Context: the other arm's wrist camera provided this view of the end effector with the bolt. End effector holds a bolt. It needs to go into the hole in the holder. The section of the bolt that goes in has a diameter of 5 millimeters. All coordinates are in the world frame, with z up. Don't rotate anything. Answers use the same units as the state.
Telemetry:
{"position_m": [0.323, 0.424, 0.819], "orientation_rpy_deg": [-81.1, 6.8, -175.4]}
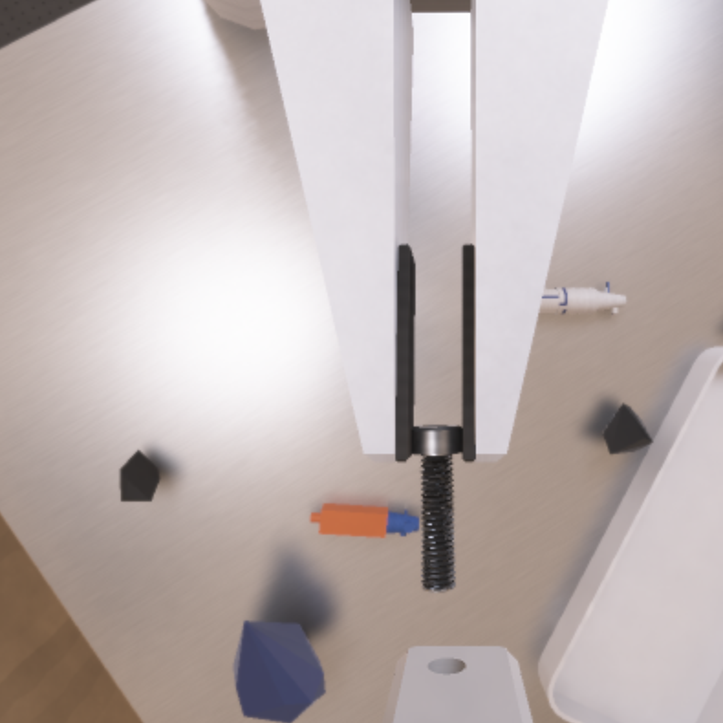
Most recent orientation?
[-81.1, 6.8, -175.4]
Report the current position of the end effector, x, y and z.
[0.323, 0.424, 0.819]
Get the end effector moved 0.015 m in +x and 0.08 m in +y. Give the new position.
[0.338, 0.504, 0.819]
